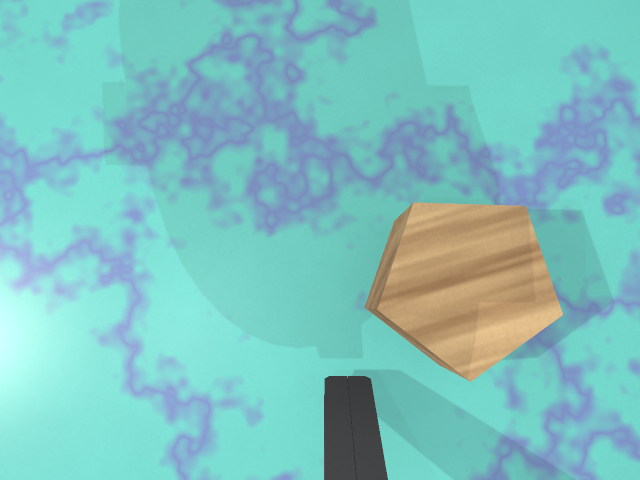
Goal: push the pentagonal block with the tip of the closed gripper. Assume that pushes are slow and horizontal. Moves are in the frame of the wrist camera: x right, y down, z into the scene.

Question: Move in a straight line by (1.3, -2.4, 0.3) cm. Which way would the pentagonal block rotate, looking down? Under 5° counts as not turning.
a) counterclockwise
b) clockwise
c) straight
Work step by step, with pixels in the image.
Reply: The push goes from (346, 382) to (391, 299).
In the image, it goes mostly up.
The center of mass is at (453, 283). Projected to the push's height, it's at (445, 284).
The push's line passes left of the center of mass.
Pushing up, left of the center of mass, turns it clockwise.
Answer: b
